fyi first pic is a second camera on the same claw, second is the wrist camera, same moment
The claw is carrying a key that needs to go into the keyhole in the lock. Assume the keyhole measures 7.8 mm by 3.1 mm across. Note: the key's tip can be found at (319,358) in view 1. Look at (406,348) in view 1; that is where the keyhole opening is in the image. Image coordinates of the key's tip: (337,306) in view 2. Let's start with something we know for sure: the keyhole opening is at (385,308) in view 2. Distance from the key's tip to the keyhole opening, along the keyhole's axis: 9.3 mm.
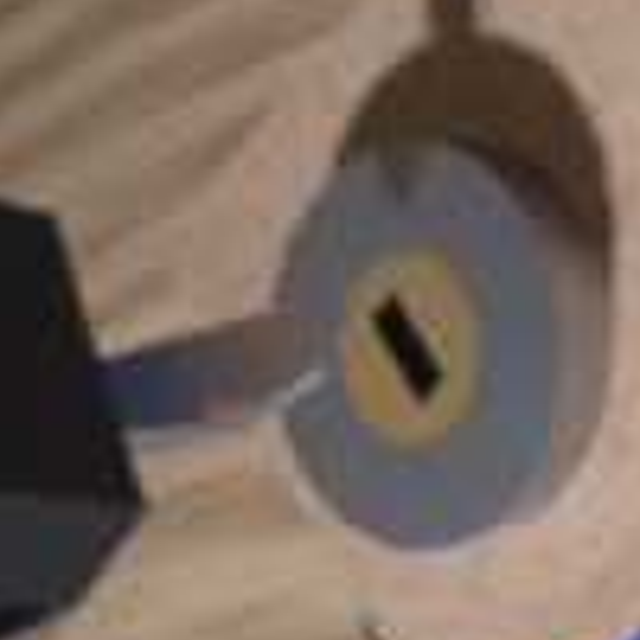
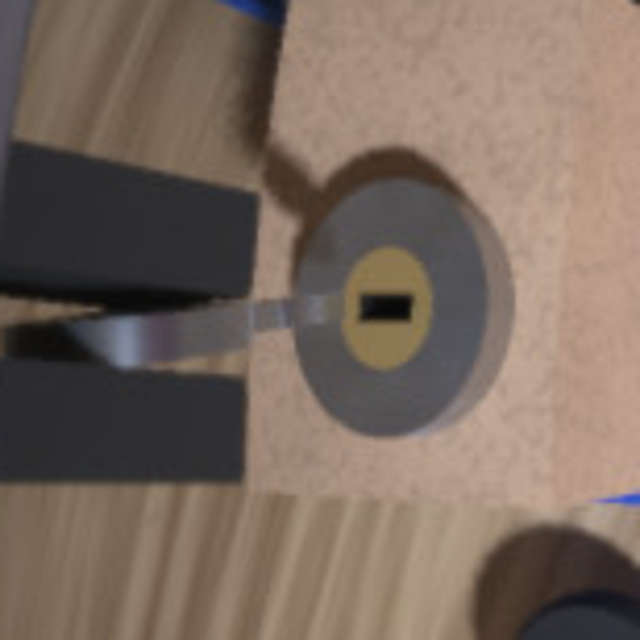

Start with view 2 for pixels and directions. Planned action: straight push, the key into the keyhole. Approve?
No. Tilt the key's tail end 6° toward the top of the picture, pivoting on its tip. Shift the key 0.5 mm nearer to the camera. Then guide it straight in.
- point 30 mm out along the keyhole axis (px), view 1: (115,400)
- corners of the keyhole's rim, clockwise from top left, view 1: (394,289), (445,378), (420,406), (369,318)
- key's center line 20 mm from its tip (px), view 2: (229,320)
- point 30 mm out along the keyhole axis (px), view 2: (225,292)
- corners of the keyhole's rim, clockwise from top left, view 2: (360,293), (413,293), (411,322), (358,322)
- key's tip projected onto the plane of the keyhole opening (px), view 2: (381,310)
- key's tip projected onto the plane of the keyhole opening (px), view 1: (400,344)
